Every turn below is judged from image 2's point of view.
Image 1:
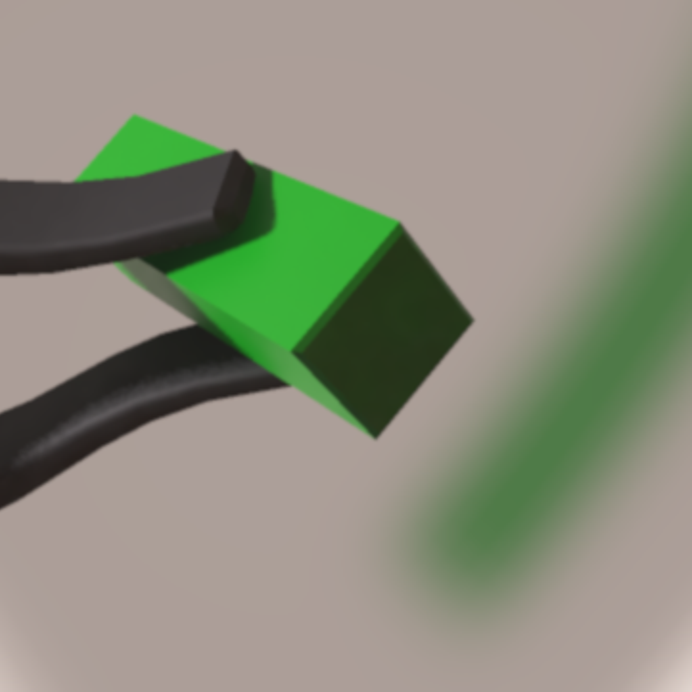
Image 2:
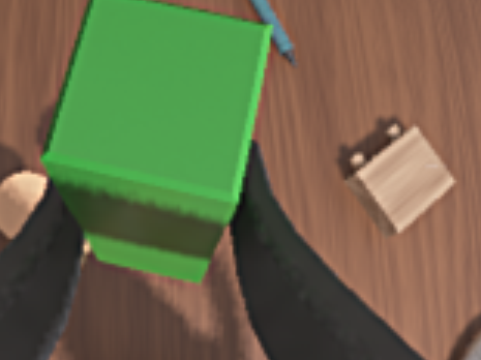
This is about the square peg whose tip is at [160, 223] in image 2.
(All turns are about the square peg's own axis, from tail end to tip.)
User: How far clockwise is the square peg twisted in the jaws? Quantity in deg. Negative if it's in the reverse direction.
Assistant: 13.1
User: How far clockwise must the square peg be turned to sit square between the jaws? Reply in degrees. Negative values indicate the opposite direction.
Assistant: -13.1
